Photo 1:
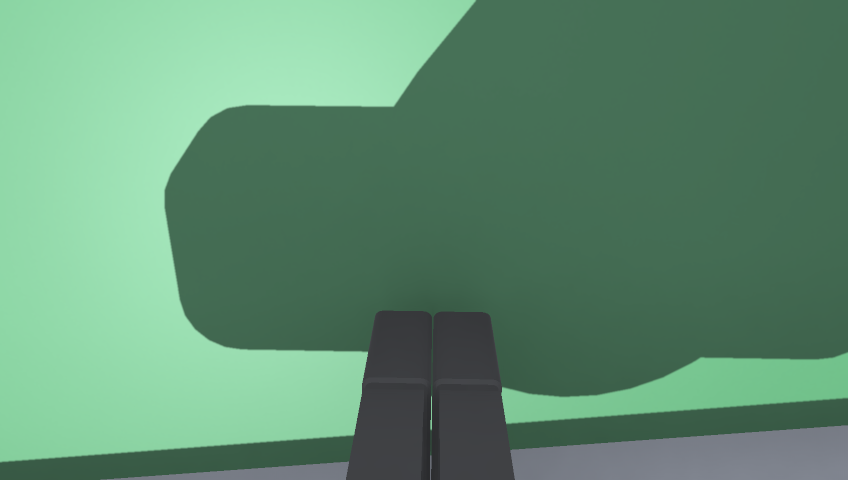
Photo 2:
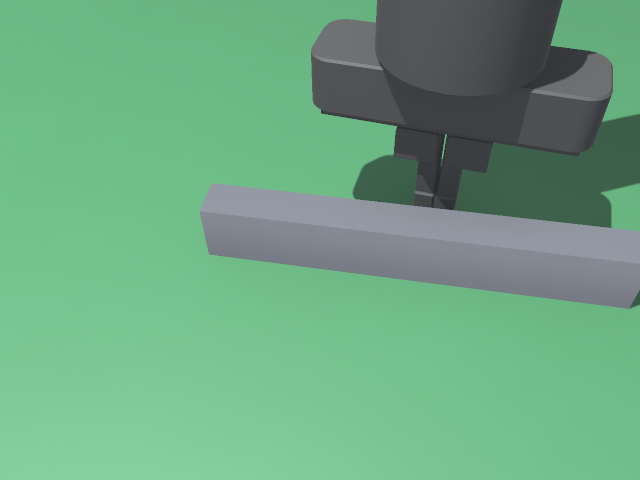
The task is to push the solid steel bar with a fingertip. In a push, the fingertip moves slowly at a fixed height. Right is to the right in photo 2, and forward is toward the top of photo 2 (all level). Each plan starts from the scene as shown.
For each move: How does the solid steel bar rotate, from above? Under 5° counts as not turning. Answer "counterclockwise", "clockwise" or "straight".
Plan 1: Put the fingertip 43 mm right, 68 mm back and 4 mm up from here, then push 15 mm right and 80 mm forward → counterclockwise
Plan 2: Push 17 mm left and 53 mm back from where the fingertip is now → clockwise
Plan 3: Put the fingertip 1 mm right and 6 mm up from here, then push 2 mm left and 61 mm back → clockwise
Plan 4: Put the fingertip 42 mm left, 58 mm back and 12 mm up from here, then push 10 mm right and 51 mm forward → clockwise
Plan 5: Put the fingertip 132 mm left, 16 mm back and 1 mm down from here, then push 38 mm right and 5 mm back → straight
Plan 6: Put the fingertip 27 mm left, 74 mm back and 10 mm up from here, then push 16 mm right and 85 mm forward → clockwise
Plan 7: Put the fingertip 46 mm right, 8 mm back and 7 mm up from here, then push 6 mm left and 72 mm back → clockwise
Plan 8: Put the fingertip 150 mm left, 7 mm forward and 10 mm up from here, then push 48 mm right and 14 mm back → straight
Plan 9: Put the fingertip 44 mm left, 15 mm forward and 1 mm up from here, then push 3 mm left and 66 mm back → counterclockwise
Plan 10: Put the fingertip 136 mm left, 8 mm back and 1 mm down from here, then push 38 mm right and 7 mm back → straight
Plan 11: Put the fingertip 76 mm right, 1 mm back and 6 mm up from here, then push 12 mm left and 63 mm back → clockwise
